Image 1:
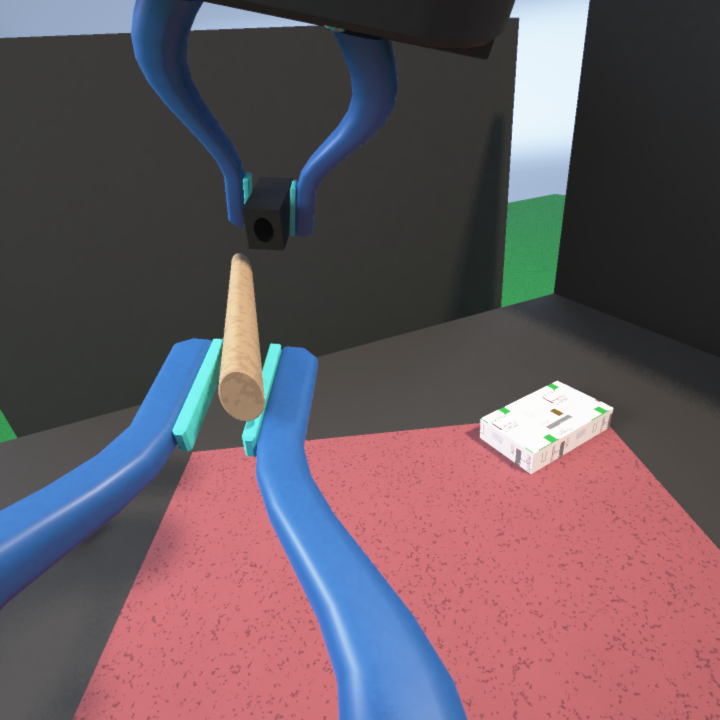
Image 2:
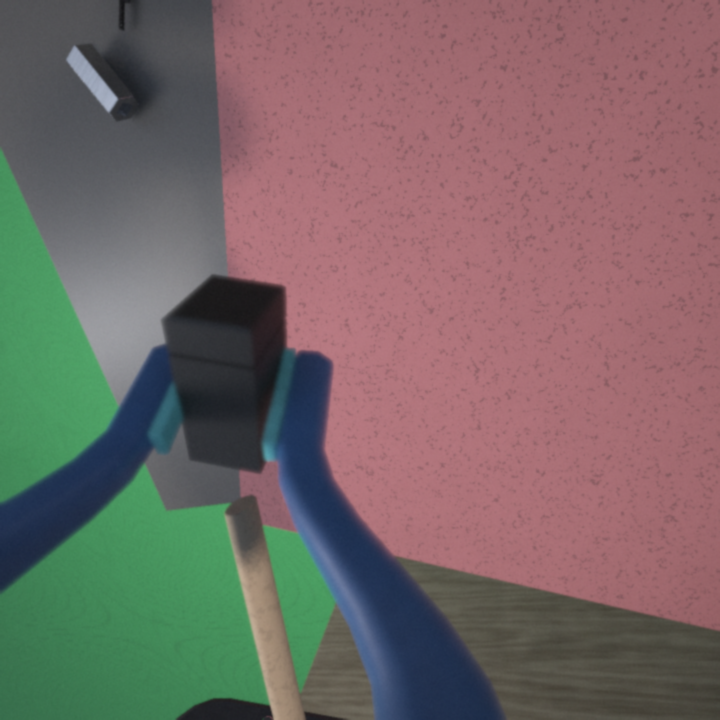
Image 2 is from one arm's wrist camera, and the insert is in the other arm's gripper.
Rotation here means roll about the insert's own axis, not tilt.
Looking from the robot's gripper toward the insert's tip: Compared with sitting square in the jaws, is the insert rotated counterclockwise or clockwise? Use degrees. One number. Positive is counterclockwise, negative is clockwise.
20

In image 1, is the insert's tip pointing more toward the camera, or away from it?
Away

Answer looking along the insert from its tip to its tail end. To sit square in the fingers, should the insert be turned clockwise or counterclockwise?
Counterclockwise

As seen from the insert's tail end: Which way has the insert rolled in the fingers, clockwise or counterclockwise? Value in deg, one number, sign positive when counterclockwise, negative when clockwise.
20

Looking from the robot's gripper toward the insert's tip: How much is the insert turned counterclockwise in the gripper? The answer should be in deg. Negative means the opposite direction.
20
